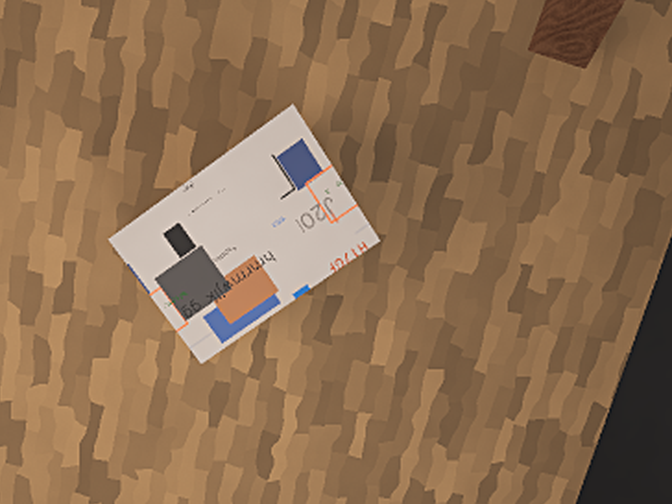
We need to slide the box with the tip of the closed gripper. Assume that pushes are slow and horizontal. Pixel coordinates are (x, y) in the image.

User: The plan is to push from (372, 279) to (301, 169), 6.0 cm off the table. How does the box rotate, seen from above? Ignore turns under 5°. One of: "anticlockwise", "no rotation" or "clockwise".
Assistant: anticlockwise
